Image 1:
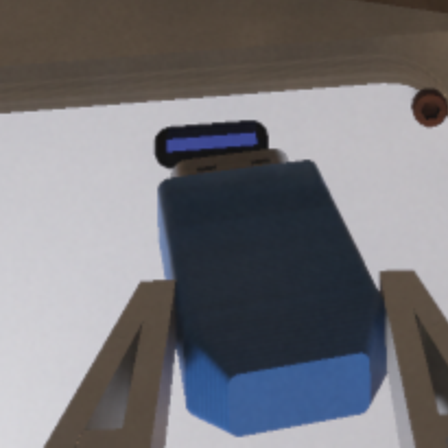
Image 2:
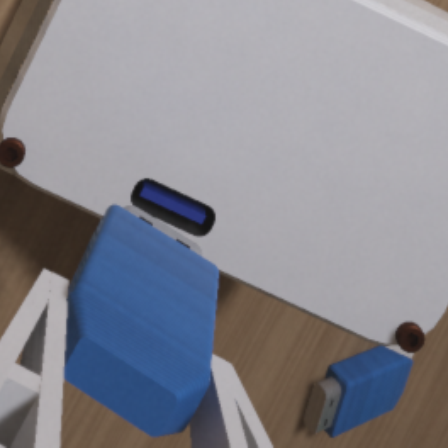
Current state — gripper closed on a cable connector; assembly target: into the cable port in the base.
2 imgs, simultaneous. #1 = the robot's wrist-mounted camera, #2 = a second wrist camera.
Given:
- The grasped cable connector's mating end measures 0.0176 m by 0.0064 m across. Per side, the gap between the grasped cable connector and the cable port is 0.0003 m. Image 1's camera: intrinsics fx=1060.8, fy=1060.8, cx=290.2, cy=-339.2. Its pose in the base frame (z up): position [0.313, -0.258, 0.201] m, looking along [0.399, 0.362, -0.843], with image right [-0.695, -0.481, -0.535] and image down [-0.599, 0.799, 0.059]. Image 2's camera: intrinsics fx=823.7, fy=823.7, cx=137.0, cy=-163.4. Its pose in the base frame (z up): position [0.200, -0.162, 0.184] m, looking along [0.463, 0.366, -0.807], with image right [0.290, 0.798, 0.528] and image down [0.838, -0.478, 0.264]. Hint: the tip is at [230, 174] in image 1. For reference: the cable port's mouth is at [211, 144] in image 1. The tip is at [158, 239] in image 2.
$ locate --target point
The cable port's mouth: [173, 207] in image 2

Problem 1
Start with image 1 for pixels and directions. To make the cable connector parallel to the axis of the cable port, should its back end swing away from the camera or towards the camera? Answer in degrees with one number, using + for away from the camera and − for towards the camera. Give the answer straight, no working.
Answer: 1.3
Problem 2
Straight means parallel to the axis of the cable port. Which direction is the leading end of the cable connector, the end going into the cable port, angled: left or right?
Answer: left
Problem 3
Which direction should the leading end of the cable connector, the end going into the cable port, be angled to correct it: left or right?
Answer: right
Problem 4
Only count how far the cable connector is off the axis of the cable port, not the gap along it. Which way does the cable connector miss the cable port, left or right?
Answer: right
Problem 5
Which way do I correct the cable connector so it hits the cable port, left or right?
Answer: left
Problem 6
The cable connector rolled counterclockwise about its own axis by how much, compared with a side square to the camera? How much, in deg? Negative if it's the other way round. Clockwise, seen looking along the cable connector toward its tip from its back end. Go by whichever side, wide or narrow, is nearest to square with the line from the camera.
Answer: -15.6
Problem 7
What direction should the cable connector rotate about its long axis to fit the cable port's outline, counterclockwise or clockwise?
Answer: Counterclockwise
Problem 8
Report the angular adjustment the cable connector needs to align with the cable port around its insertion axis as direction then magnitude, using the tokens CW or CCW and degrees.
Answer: CCW 2.4
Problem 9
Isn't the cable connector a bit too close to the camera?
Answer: Yes
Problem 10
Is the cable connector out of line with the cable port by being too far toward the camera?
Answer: Yes
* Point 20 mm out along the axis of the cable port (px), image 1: [204, 213]
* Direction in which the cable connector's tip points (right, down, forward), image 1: [-0.21, -0.02, 0.98]
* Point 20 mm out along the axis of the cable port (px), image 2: [181, 260]
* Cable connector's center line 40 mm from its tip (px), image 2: [126, 360]
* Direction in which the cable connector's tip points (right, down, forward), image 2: [0.14, 0.06, 0.99]
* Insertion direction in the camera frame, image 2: [-0.03, -0.03, 1.00]
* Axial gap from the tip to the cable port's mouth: 1.28 cm
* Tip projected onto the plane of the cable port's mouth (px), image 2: [154, 207]
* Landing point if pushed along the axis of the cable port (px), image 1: [232, 133]
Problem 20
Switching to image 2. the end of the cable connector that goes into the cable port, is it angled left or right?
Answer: right
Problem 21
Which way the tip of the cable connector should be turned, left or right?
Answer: It should be turned to the left.
